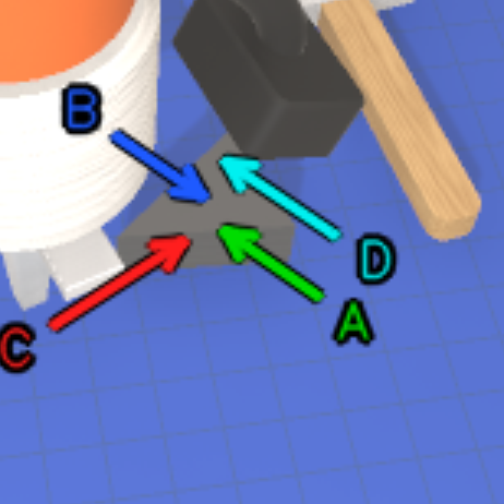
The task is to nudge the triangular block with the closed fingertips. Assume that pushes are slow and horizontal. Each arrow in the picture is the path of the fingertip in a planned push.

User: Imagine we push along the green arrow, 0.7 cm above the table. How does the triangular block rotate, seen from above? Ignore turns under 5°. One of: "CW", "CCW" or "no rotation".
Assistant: CCW
